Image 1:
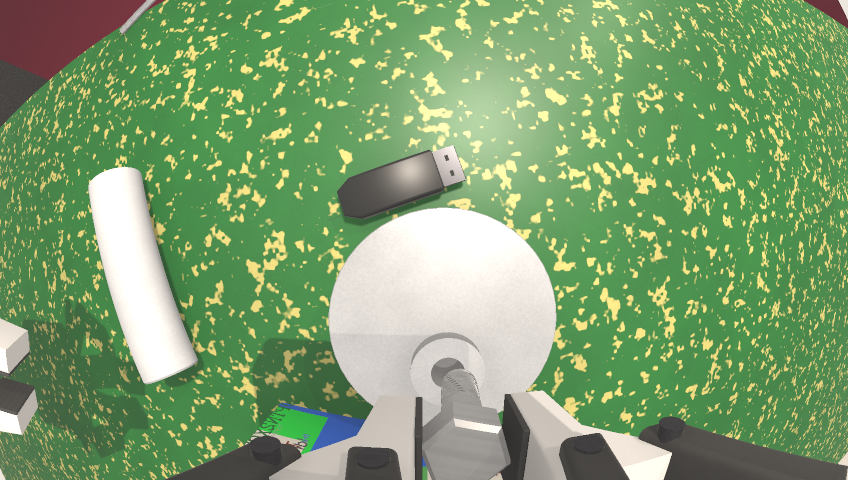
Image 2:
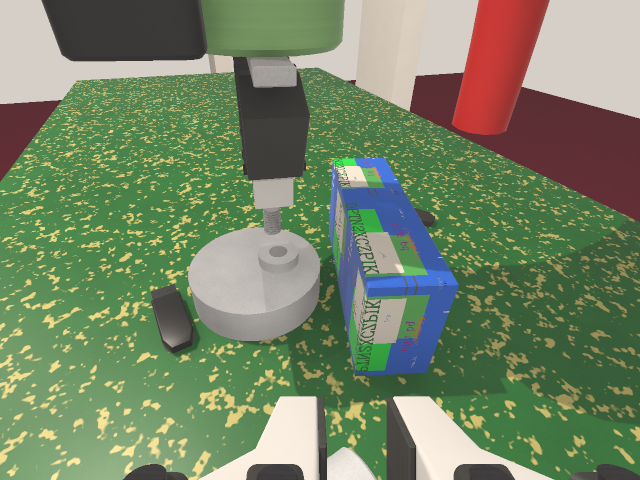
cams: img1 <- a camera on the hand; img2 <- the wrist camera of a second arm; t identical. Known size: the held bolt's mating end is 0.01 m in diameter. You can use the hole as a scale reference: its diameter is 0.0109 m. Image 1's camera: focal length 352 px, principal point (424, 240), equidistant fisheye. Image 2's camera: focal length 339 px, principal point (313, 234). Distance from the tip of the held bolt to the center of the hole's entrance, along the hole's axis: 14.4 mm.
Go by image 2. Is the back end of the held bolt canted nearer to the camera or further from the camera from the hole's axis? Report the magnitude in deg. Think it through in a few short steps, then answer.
If it were straight, the held bolt would be seen about 55° from end-on
It's seen about 52° from end-on
Its back end leans 55 - 52 = 3° nearer to the camera, so its leading end points further from the camera
Final answer: 3 deg nearer
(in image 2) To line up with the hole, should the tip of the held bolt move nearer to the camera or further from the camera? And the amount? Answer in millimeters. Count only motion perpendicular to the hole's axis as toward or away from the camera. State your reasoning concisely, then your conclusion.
Image 2: leading end at (272, 230), hole at (278, 251)
Image 1: leading end at (459, 384), hole at (448, 373)
Let g be the gap along the axis, d the offset away from image 2's camera, and s the offset to the right in image 2
s ≈ -2.5 mm
In image 2 it looks 12.4 mm out along the axis: 0.78 g + 0.62 d = 12.4
In image 1 it looks 2.5 mm across the axis (right is positive): 0.97 d - 0.25 s = 2.5
Solving: g = 14.4 mm, d = 1.9 mm
Final answer: 1.9 mm nearer
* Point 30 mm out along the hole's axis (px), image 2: (275, 208)
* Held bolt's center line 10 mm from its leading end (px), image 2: (271, 216)
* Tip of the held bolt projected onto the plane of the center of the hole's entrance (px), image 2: (273, 249)
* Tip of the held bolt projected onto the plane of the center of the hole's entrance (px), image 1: (454, 366)
